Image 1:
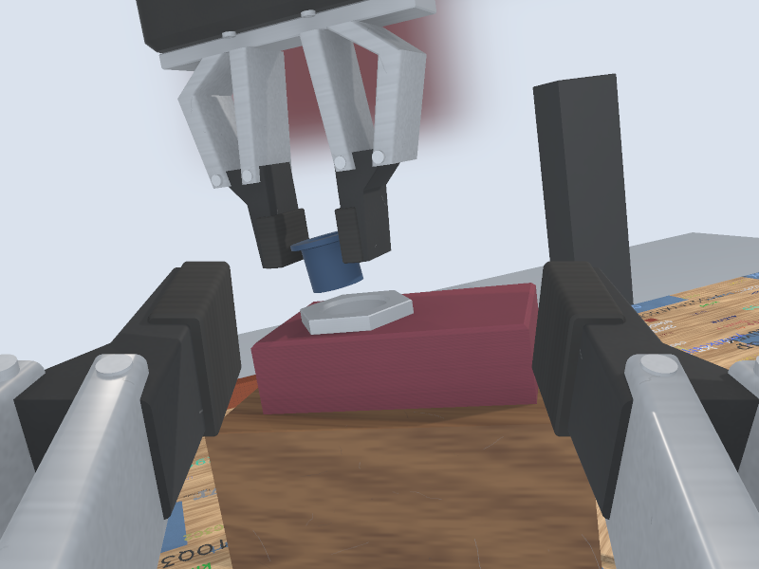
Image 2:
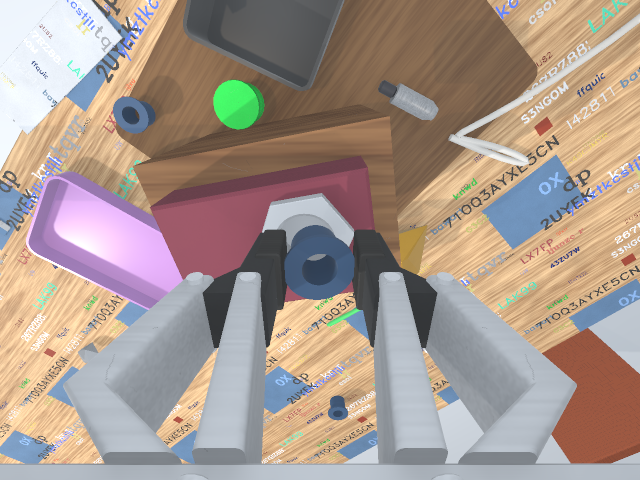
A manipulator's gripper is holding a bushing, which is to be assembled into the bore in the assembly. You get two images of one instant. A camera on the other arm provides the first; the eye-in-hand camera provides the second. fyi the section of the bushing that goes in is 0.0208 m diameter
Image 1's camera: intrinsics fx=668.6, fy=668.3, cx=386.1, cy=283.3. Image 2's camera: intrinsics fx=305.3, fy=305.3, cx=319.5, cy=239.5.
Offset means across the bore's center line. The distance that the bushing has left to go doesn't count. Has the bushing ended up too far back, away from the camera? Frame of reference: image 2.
No

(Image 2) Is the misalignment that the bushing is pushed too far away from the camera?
No

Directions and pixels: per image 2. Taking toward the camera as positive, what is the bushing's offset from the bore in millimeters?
2.6 mm

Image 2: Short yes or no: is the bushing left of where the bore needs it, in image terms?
No

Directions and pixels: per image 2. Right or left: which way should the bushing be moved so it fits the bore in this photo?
left

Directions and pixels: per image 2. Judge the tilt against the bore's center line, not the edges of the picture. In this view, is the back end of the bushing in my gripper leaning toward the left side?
No

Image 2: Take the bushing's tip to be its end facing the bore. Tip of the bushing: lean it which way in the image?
Right

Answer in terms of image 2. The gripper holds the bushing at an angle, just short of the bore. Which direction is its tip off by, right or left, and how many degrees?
Left, 7 degrees
